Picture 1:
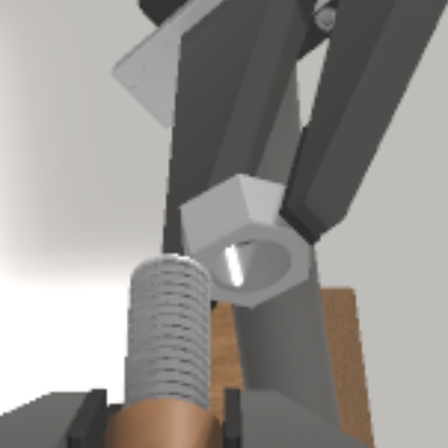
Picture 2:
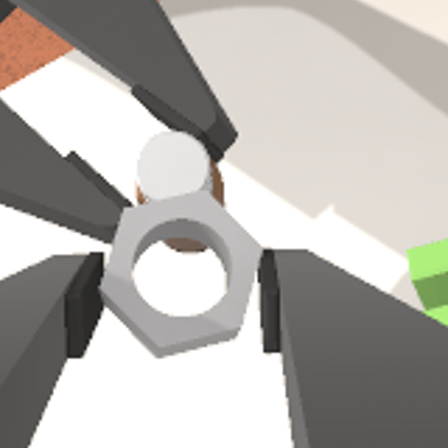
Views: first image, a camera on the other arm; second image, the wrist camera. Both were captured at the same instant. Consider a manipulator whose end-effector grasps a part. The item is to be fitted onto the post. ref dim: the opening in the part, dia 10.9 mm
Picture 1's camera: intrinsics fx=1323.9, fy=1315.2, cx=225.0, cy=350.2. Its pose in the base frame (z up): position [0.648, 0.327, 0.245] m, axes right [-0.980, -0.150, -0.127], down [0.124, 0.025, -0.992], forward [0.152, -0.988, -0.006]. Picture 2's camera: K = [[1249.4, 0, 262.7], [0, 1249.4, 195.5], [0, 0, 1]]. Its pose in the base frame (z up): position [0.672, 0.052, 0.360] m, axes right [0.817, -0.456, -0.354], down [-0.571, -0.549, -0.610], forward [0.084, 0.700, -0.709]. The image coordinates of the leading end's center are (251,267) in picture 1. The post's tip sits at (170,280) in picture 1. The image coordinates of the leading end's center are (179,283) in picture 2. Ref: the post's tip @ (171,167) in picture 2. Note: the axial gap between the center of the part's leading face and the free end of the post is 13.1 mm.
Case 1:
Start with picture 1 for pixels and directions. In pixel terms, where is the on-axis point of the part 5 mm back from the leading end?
(244,239)
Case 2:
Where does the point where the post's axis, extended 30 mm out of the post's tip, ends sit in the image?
(176,116)
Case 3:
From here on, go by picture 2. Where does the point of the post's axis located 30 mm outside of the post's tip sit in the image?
(157,128)
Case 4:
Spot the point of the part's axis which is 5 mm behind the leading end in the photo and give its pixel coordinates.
(181,273)
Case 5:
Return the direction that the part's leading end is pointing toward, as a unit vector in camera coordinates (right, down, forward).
[-0.11, 0.27, 0.96]
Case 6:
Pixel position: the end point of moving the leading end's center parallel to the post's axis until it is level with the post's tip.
(183,287)
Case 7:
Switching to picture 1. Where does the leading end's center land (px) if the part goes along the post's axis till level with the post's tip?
(252,342)
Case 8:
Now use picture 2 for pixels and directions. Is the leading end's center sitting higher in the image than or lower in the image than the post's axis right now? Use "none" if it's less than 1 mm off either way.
lower
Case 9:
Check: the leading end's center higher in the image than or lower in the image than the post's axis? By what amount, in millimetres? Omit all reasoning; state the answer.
lower, 15.3 mm
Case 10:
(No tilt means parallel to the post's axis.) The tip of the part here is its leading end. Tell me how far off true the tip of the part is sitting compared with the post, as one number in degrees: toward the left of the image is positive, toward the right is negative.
5°
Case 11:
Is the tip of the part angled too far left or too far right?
Too far left
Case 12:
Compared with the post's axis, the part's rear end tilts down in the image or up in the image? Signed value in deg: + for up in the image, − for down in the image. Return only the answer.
+9
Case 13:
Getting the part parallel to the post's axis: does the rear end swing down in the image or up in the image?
down
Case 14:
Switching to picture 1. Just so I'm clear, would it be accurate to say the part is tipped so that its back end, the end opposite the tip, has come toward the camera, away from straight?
Yes
